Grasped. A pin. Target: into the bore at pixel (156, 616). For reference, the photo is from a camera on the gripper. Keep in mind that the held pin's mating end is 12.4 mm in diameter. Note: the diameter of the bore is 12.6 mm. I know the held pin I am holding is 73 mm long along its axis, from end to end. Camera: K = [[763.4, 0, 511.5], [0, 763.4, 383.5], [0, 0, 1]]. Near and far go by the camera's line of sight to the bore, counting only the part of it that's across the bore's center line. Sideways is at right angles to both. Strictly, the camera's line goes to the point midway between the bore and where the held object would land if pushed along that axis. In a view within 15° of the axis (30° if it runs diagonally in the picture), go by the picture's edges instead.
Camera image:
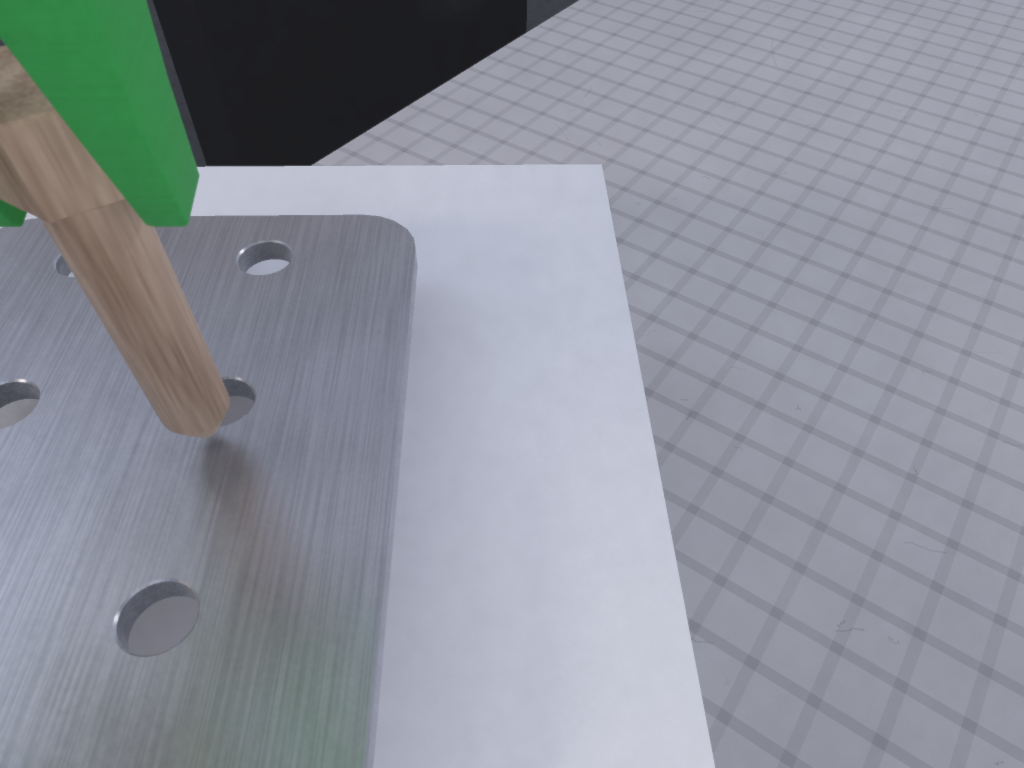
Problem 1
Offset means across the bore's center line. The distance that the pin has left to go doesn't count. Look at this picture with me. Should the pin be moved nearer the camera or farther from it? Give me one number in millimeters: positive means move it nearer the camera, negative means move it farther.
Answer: +29.5 mm
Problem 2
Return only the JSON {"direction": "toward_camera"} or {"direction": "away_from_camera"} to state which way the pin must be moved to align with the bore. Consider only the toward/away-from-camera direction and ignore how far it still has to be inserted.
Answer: {"direction": "toward_camera"}
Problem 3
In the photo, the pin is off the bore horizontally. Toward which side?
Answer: The right side
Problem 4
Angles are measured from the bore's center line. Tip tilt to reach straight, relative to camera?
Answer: 6° toward the camera.
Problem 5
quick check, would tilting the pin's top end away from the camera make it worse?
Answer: no
